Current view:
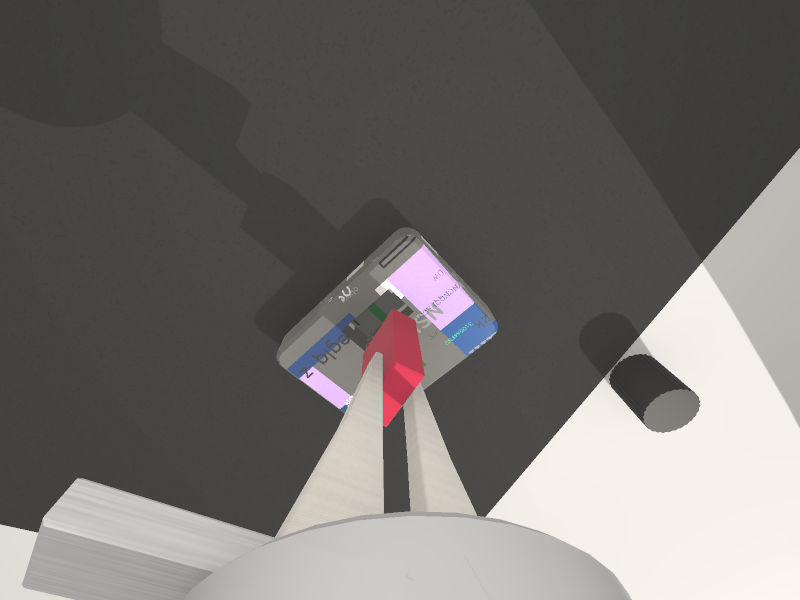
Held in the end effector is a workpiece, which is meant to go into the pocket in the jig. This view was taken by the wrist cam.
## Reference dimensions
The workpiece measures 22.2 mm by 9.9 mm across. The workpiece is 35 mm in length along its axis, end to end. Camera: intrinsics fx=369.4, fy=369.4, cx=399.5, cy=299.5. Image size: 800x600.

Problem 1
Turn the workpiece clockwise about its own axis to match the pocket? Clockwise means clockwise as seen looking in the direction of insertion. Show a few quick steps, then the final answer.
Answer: Across its tip, its midline runs from (378, 331) to (399, 341)
Matched to the pocket, that would run from (380, 329) to (397, 343)
So it's rolled about 16° anticlockwise
=> yes
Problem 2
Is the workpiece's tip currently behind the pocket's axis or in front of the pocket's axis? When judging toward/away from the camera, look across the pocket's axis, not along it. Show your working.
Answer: Tip at (388, 336), pocket at (377, 321)
Gap along the axis ≈ 2.7 mm
Pushed straight in, it lands at (388, 332)
Its miss has a component of 11.4 px away from the viewer
Scale that way ≈ 2.28 px/mm
Offset = 11.4 / 2.28 = 5.0 mm
=> behind
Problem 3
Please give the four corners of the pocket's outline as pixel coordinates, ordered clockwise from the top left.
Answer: (341, 331), (389, 288), (413, 311), (366, 352)
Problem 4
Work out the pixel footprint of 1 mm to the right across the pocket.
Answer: 2.6
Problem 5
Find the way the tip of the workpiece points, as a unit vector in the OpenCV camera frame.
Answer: [-0.04, -0.42, 0.91]
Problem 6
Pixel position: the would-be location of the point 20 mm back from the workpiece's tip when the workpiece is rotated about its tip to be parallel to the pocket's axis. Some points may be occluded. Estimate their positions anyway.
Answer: (389, 367)
